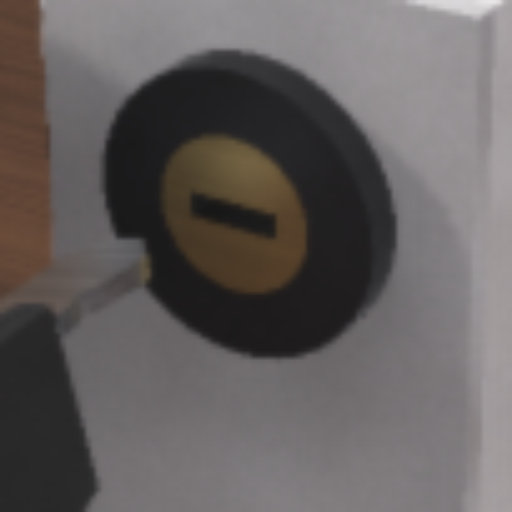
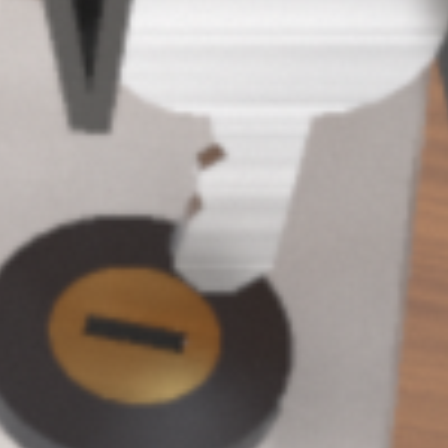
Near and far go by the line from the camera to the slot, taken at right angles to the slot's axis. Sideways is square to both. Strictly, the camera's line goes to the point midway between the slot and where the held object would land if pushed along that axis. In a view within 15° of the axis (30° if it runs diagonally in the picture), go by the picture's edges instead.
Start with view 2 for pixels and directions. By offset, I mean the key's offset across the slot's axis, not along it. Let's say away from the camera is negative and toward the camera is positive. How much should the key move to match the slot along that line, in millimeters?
+2 mm

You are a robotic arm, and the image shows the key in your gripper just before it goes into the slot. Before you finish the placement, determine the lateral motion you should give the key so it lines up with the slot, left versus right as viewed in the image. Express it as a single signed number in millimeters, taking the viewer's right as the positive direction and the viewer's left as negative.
-5 mm

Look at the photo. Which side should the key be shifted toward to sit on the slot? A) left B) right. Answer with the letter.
A

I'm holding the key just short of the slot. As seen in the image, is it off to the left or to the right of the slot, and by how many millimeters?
To the right, 5 mm

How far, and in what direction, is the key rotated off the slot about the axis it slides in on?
14 degrees counterclockwise
